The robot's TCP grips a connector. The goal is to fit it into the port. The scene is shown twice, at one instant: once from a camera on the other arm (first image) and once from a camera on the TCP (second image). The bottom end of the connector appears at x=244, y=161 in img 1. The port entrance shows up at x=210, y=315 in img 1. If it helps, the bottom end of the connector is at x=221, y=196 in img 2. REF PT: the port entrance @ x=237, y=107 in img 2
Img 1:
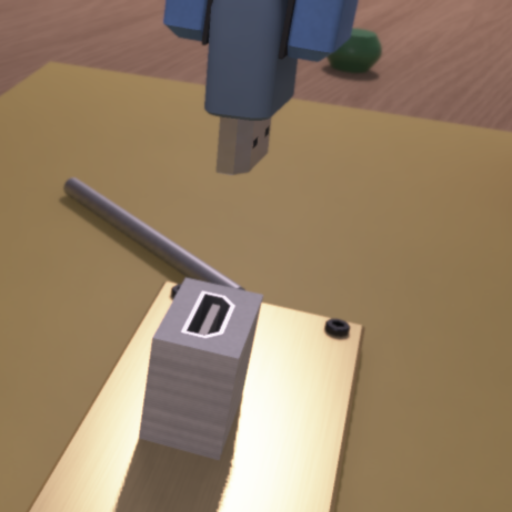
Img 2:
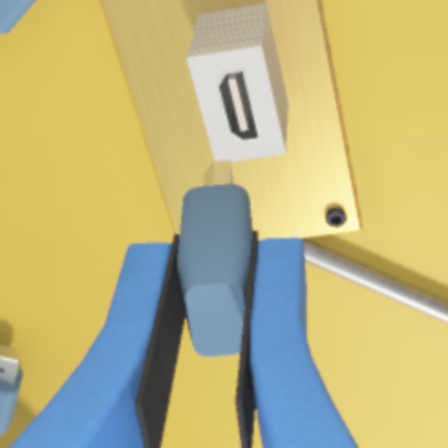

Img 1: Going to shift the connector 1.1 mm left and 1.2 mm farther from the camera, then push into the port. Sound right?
Not yet. That move goes the wrong way. Swing the connector's rear end 4 degrees right, pivoting on its tip. Twist it 7 degrees counterclockwise, as seen from its rear end. Move the connector 1.1 mm left and 1.2 mm closer to the camera. Then guide it straight in.
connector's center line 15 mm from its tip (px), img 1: x=253, y=65
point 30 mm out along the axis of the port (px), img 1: x=239, y=145
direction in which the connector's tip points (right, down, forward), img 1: [0.02, 0.89, 0.46]
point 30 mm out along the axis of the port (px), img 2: x=223, y=198
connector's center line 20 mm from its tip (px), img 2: x=219, y=273
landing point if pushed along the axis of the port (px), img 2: x=234, y=114
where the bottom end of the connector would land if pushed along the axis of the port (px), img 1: x=217, y=313

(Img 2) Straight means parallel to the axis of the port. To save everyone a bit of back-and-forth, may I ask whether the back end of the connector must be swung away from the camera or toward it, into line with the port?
Away

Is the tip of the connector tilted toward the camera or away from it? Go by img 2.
away
